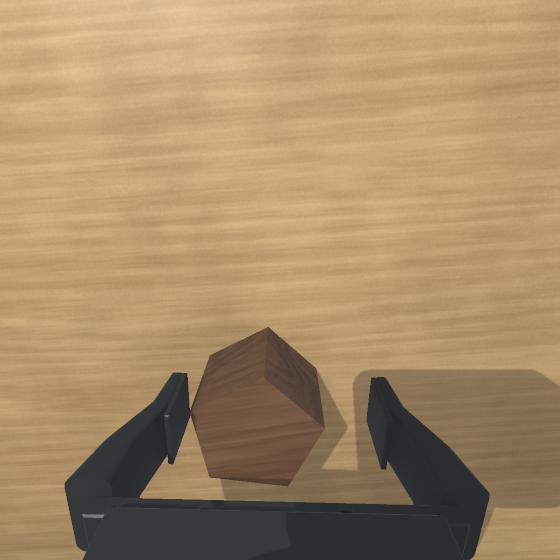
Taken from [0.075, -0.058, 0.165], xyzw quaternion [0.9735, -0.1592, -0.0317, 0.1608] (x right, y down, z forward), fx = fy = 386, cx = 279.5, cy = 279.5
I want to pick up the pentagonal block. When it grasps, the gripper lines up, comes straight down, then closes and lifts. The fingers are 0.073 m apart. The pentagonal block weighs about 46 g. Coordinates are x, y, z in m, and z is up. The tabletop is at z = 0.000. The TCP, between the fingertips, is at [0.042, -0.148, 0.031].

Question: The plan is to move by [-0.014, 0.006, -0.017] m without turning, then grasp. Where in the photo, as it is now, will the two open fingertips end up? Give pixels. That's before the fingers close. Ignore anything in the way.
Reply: [162, 369] and [325, 373]

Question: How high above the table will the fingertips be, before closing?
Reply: 0.015 m

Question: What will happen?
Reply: It's held firmly, and lifts cleanly.

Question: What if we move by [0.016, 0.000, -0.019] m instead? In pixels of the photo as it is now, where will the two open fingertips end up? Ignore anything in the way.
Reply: [231, 360] and [394, 363]

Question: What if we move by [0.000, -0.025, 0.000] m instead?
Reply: [212, 442] and [383, 446]

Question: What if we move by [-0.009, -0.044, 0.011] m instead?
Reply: [204, 502] and [379, 506]

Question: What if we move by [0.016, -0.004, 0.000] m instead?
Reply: [229, 391] and [409, 396]

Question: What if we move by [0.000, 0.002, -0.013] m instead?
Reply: [194, 372] and [360, 376]
